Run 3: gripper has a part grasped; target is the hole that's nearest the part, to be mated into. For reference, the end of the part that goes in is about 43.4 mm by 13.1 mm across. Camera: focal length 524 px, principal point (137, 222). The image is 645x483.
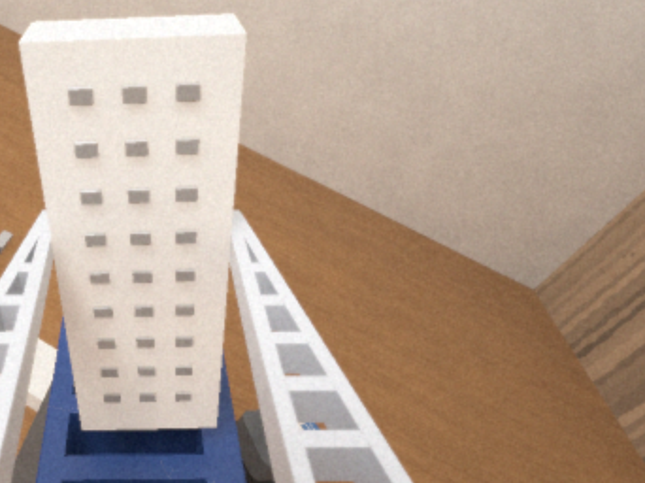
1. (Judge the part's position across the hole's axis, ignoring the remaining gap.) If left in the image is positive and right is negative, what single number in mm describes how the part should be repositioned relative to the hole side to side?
+5 mm
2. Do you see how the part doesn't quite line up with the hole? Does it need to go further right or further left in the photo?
It needs to go further left.
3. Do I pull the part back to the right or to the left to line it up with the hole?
left
